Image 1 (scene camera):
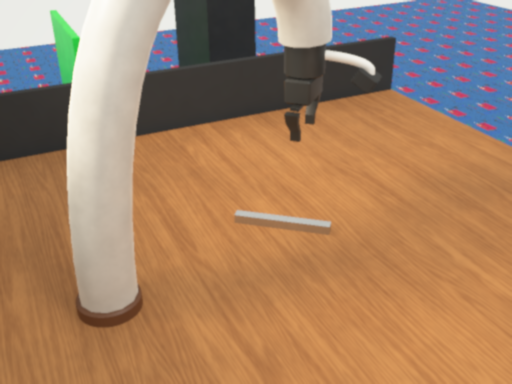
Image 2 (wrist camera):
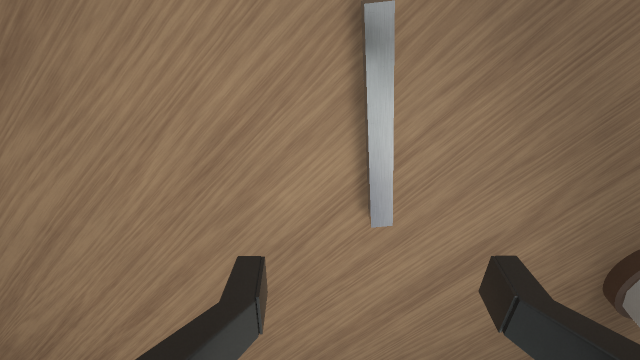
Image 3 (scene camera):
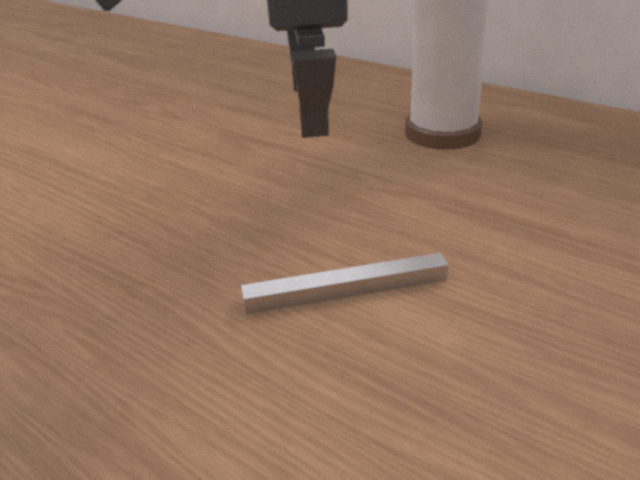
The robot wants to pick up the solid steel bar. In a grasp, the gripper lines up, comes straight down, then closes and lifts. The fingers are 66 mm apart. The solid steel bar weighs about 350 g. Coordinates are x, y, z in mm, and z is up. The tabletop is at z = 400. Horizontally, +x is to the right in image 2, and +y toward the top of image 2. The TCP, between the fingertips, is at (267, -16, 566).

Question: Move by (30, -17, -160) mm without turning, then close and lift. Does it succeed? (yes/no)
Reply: yes

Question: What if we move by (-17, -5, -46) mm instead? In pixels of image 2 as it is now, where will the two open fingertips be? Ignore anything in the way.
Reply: (237, 198) and (396, 199)

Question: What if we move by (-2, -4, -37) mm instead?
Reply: (270, 209) and (438, 210)

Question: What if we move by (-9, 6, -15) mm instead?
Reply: (240, 228) and (442, 228)

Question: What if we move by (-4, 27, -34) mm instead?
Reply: (257, 143) and (450, 144)
